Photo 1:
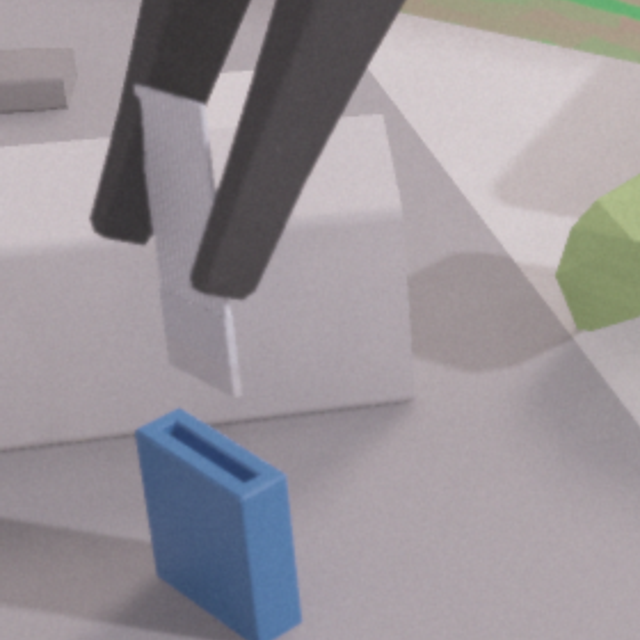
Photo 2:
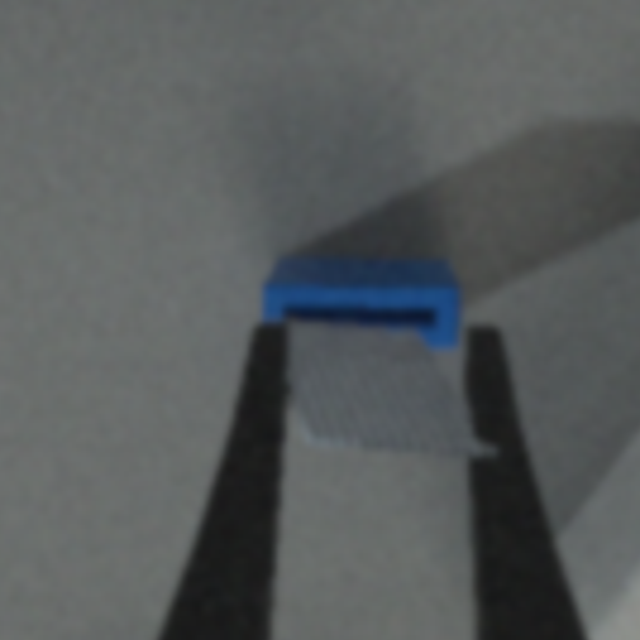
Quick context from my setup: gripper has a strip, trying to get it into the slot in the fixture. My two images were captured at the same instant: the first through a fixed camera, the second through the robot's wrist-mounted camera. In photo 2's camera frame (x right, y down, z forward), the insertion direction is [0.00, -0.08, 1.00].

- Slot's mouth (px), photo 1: (208, 450)
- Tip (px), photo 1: (204, 379)
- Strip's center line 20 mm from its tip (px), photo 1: (185, 222)
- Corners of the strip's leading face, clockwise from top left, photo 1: (169, 364), (176, 362), (241, 395), (234, 397)
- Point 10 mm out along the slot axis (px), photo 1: (200, 383)
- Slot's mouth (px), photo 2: (361, 316)
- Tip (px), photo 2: (342, 329)
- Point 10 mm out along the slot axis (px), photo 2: (360, 331)
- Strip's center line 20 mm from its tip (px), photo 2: (373, 389)
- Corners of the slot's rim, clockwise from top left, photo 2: (285, 306), (437, 308), (437, 326), (285, 324)
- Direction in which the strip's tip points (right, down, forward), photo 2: [-0.17, -0.19, 0.97]
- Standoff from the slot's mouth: 12 mm
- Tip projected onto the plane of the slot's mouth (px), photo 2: (344, 312)
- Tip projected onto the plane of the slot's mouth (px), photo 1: (214, 458)
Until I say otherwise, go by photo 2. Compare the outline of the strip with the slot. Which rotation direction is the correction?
Counterclockwise
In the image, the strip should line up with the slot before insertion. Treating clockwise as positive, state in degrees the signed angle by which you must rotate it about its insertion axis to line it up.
-6.2°
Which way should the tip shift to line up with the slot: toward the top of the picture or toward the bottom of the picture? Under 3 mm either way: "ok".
ok
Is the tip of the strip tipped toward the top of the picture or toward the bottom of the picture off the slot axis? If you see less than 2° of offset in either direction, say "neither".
Up
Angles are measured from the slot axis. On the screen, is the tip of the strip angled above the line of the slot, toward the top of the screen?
Yes
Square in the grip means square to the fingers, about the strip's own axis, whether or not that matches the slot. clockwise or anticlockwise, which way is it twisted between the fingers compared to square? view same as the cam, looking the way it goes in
clockwise
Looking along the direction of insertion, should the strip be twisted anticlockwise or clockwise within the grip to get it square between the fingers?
anticlockwise
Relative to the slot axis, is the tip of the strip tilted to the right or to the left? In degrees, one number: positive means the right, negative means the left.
-9.6
